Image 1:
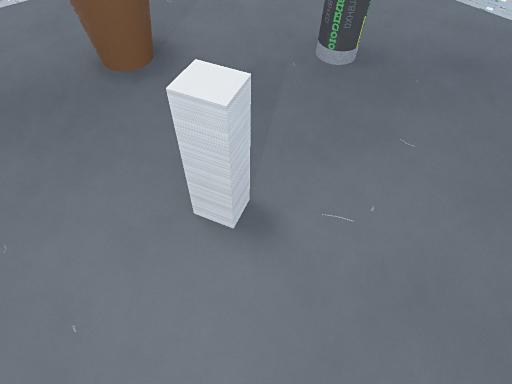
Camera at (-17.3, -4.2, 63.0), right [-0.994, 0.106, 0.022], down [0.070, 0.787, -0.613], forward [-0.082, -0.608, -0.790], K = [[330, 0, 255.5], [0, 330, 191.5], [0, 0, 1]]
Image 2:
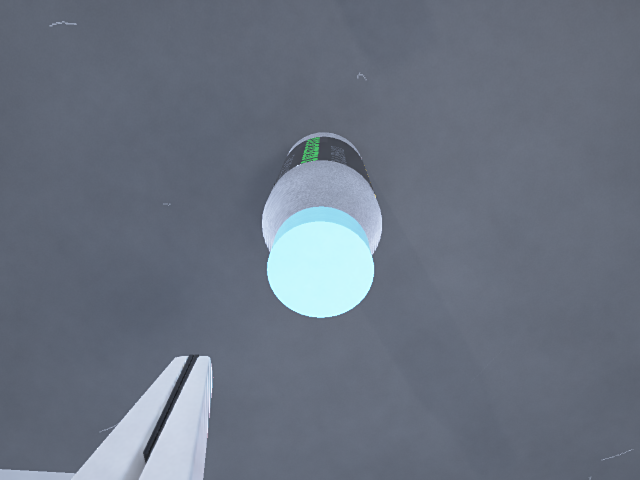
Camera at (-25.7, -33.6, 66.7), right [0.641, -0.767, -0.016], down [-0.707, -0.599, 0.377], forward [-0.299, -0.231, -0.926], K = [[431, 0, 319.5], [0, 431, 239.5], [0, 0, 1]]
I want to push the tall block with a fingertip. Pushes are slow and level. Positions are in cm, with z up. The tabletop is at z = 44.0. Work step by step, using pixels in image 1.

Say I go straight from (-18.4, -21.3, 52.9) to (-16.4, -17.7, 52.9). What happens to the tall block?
Center of mass: (217, 156)
Path: (239, 60) to (203, 102)
The push is 8.9 cm up, and the edge of the base is 1.4 cm past the center of mass.
Tipping takes table friction over about 0.2, and most tables have more.
Answer: It starts to tip over.
